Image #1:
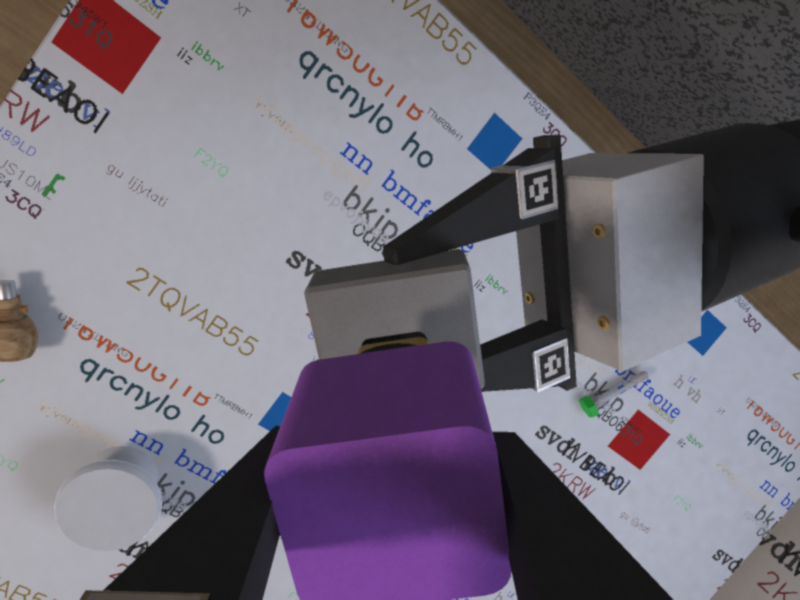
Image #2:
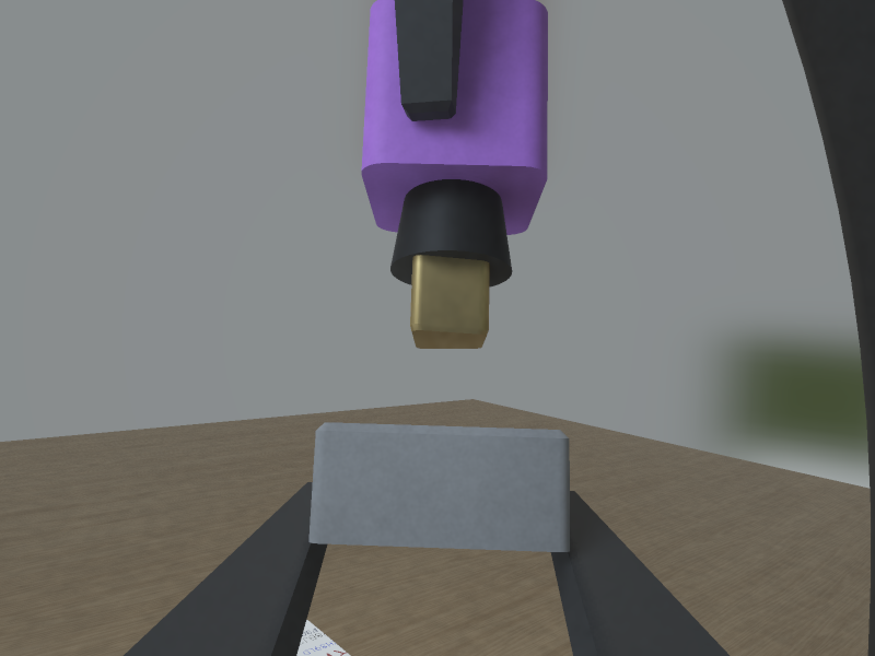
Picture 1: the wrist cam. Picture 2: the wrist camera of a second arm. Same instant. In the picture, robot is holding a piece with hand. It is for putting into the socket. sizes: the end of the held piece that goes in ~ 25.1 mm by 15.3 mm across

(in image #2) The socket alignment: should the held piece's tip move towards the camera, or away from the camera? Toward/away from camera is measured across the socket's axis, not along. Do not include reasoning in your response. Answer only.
Away
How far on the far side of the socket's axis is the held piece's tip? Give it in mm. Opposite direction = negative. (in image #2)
-1.2
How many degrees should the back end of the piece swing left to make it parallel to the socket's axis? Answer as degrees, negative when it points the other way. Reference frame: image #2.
0
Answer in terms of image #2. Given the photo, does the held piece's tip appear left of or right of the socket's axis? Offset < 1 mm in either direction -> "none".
Right
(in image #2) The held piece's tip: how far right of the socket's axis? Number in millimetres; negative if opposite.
6.2
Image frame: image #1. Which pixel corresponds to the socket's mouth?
(396, 357)
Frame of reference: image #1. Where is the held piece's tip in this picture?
(396, 364)
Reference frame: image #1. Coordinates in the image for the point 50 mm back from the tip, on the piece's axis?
(393, 473)
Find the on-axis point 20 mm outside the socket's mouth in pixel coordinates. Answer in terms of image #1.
(395, 387)
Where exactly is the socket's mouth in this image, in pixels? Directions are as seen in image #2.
(416, 428)
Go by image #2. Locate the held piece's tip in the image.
(449, 341)
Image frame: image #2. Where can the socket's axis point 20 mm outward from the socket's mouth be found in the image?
(419, 332)
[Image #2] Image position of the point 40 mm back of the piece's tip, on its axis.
(454, 161)
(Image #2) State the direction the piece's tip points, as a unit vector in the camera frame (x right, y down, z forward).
[-0.03, 0.98, -0.17]
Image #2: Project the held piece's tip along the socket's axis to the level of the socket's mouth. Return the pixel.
(446, 429)
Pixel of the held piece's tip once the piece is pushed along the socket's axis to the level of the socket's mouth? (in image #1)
(396, 339)
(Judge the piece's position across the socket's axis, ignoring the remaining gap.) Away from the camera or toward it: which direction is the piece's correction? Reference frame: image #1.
Away from the camera.
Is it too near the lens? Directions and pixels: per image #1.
Yes
